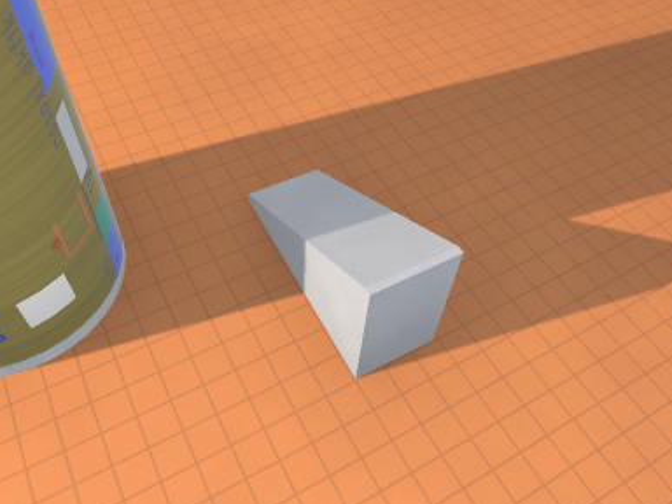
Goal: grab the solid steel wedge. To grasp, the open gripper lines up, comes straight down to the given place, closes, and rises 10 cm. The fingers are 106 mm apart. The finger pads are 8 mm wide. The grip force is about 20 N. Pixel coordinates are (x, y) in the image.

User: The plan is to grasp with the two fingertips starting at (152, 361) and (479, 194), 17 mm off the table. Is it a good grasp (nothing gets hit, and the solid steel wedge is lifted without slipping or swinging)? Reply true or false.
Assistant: true
